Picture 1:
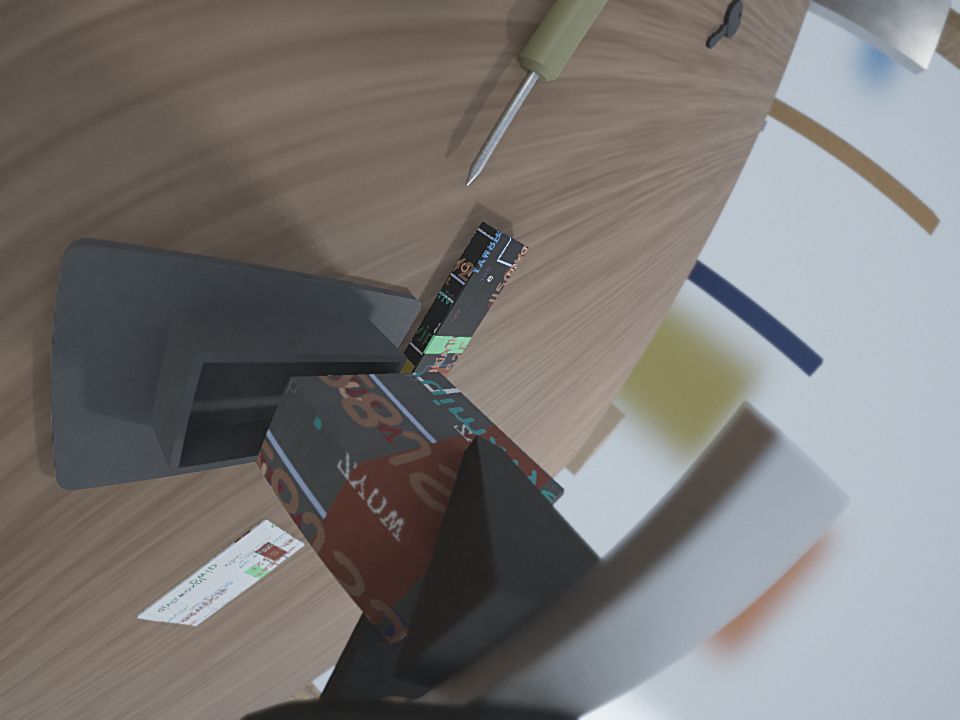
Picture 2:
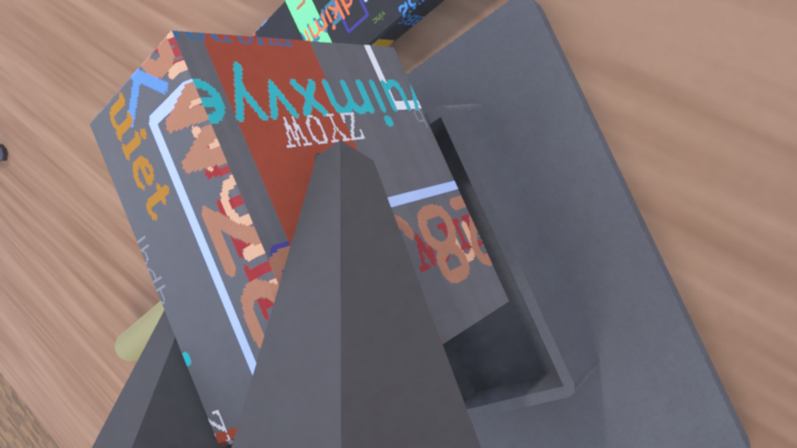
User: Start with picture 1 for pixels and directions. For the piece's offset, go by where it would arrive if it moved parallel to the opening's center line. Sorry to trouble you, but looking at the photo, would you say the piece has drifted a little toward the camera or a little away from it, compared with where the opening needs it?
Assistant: away
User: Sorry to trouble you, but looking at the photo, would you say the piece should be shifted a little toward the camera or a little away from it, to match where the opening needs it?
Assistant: toward
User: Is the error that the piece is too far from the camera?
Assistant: Yes
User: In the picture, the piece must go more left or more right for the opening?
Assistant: More left
